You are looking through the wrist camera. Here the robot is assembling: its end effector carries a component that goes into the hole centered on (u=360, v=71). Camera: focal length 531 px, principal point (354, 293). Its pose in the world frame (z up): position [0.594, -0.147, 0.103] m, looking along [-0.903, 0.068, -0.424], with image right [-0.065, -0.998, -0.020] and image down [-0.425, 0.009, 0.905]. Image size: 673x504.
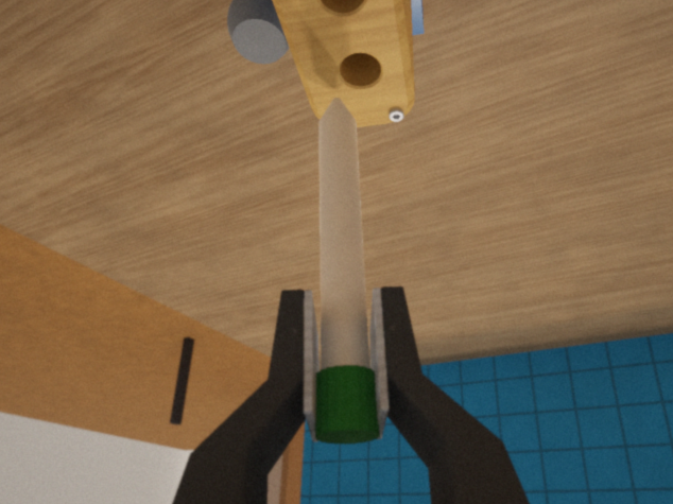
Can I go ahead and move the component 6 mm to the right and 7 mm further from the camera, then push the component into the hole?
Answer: No. That move goes the wrong way. Swing the component's rear end 3 degrees to the left and 3 degrees further from the camera, pivoting on its tip. Shift the component 6 mm to the right and 7 mm nearer to the camera. Then guide it straight in.
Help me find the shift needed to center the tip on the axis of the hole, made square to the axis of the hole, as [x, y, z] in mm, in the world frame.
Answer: [6.3, -6.5, 0.0]
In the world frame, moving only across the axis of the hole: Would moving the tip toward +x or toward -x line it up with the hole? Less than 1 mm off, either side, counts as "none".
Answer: +x
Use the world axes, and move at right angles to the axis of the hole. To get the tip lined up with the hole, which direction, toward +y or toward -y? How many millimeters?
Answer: 7 mm -y
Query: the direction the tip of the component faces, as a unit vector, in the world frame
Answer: [-0.04, 0.06, -1.00]
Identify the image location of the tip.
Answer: (336, 101)
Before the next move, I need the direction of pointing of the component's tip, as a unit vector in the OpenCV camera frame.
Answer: [-0.04, -0.88, 0.46]
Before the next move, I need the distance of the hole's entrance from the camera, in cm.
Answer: 14.6 cm
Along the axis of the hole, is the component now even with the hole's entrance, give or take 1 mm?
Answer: No
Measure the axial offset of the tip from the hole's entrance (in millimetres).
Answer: 3
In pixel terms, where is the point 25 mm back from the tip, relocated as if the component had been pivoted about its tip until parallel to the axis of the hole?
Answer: (333, 178)
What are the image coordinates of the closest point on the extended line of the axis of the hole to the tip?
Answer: (360, 81)
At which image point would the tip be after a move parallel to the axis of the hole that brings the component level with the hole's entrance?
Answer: (337, 91)
